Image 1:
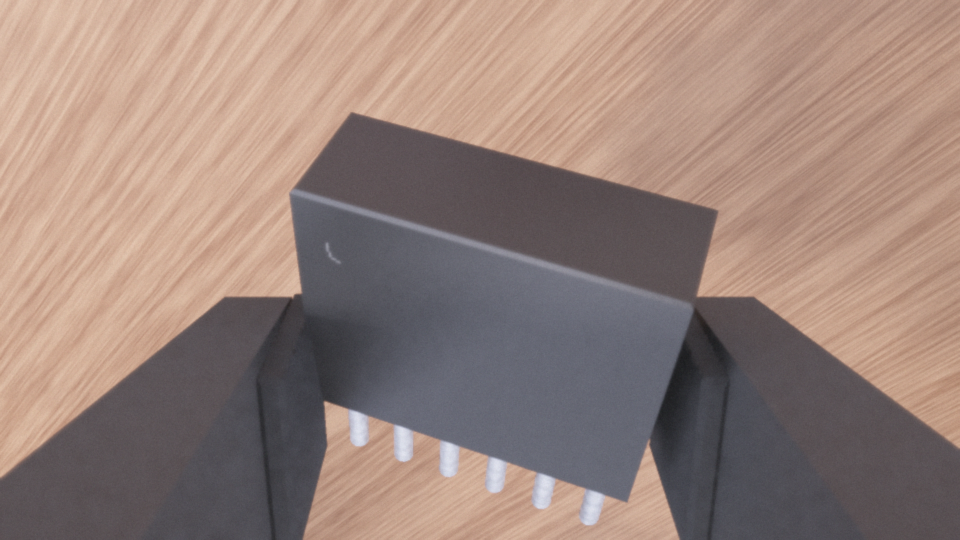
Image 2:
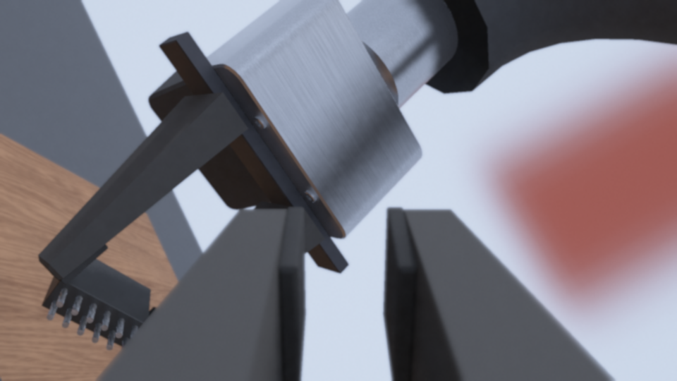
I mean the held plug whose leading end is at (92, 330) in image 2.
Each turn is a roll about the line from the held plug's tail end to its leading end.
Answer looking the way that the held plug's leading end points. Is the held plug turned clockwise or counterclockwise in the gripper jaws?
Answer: Clockwise

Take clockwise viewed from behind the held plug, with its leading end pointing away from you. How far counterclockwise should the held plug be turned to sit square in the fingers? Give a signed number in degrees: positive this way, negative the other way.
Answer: +19.7
